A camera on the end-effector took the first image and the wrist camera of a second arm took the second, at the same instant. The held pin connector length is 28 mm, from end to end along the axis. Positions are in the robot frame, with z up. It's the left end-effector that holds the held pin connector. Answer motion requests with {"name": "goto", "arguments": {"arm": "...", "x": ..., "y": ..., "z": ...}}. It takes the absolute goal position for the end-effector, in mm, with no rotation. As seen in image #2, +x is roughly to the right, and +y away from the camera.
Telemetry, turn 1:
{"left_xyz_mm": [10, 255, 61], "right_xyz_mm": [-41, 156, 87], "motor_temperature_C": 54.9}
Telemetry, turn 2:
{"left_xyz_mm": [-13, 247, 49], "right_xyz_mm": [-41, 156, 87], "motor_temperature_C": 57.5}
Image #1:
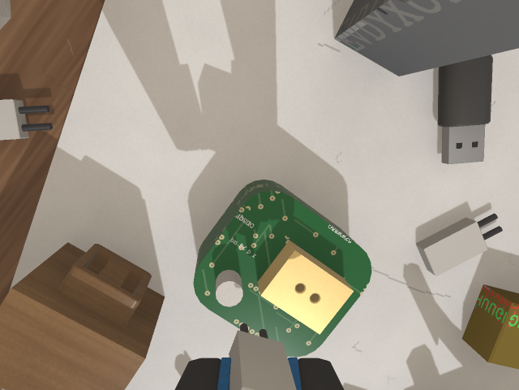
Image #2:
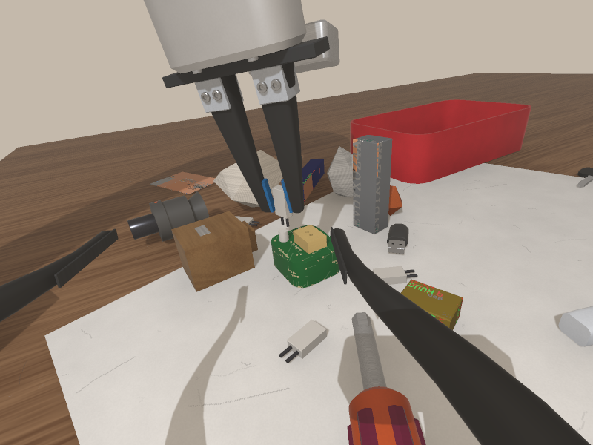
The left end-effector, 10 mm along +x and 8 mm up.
{"name": "goto", "arguments": {"arm": "left", "x": -3, "y": 247, "z": 57}}
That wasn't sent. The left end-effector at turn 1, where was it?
[10, 255, 61]
